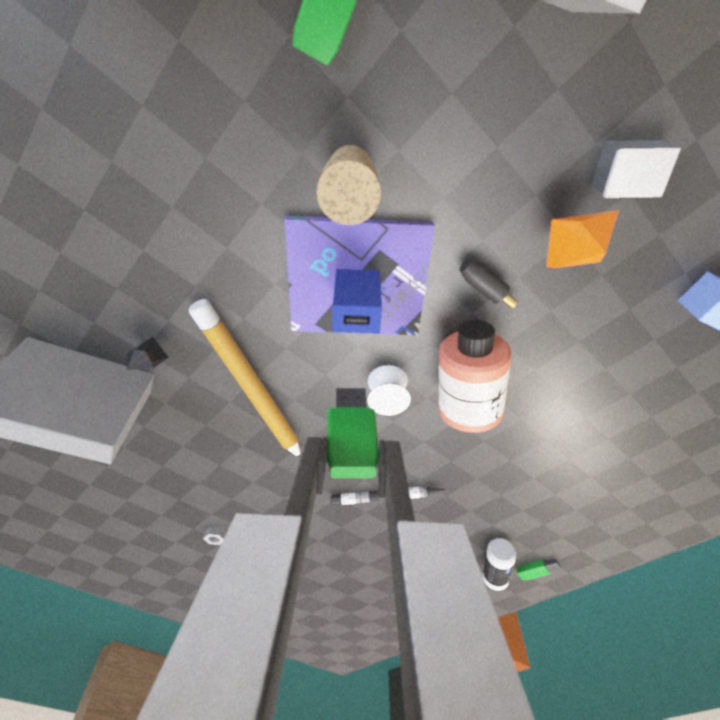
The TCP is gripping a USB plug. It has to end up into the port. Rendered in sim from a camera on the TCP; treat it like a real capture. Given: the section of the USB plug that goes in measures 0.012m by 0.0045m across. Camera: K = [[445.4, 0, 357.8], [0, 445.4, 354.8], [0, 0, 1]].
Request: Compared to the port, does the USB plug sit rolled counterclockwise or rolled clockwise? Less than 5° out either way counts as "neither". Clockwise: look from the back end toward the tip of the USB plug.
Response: neither
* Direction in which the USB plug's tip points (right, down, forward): [-0.04, -0.65, 0.76]
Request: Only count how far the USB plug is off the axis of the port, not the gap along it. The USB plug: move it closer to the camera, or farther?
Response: Closer
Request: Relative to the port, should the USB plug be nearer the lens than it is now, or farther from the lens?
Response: Nearer
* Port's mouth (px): [356, 320]
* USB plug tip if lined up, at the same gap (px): [355, 379]
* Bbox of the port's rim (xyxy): [343, 314, 370, 325]
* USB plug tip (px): [350, 391]
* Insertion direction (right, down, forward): [0.01, -0.62, 0.79]
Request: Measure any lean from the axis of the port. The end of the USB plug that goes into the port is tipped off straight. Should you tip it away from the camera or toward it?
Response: away
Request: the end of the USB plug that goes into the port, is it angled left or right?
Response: left
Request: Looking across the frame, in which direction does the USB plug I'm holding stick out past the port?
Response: To the left.
